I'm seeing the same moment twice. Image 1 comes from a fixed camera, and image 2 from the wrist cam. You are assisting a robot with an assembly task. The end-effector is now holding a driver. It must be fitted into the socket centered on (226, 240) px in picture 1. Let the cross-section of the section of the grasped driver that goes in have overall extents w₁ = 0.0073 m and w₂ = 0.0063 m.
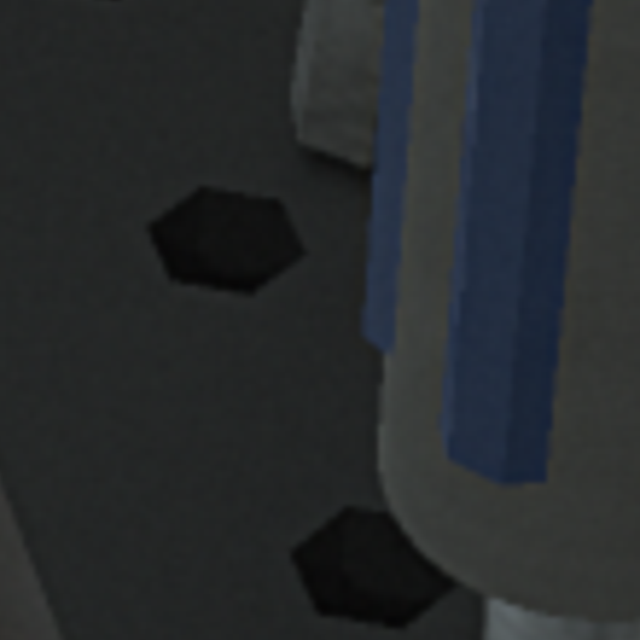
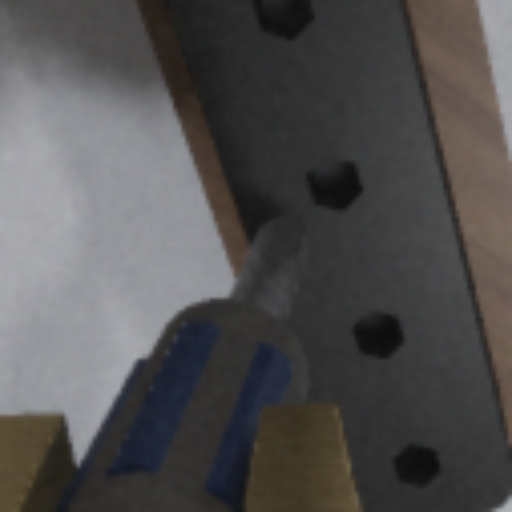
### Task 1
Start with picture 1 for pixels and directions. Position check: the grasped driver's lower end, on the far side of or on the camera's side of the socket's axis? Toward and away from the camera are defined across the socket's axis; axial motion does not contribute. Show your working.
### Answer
Picture 1: tip at (356, 126), socket at (226, 240)
Picture 2: tip at (286, 238), socket at (334, 184)
Let g be the gap along the axis, d the offset away from picture 1's camera, and s the offset to the right in picture 1
s ≈ 6.0 mm
In picture 1 it looks 5.8 mm out along the axis: 0.73 g + 0.69 d - 0.01 s = 5.8
In picture 2 it looks 8.0 mm out along the axis: 0.27 g + 0.96 d + 0.03 s = 8.0
Solving: g = 0.4 mm, d = 8.0 mm
Answer: Far side
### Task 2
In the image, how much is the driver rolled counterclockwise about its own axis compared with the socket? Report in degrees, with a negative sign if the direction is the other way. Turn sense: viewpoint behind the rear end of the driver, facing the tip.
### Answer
-12
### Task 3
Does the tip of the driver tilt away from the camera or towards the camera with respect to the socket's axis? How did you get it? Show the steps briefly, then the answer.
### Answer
If it were straight, the driver would be seen about 48° from end-on
It's seen about 53° from end-on
Its rear end leans 53 - 48 = 5° away from the camera, so its tip points towards the camera
Answer: Towards
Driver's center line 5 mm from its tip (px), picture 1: (371, 45)
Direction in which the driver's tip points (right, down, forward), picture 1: [-0.15, 0.84, 0.53]
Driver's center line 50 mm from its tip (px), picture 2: (208, 429)
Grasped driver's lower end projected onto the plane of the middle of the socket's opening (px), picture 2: (286, 237)
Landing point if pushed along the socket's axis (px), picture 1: (356, 135)
